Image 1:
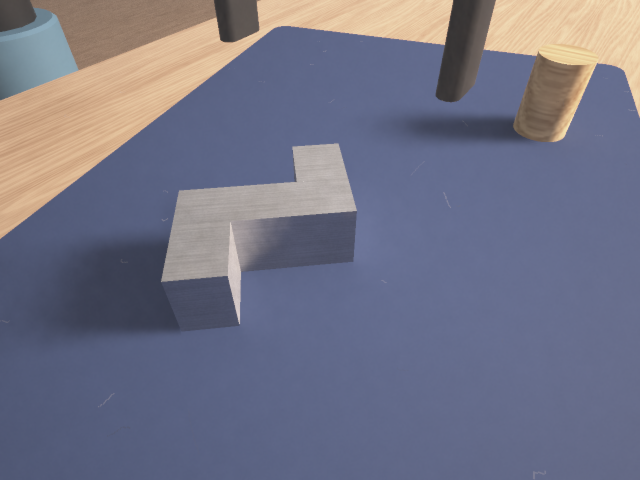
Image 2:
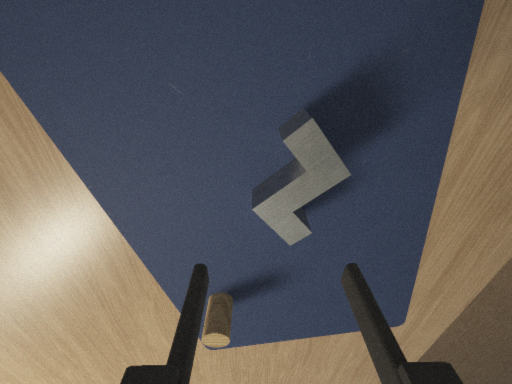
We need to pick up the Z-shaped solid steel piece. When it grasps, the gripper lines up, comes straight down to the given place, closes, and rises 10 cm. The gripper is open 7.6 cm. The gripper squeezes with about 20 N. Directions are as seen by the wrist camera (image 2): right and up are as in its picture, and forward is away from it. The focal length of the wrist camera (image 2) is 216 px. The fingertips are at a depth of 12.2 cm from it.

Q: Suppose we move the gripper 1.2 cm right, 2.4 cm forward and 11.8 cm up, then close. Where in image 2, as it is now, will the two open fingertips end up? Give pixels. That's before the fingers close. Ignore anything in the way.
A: [234, 84] and [346, 86]

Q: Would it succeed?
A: No.
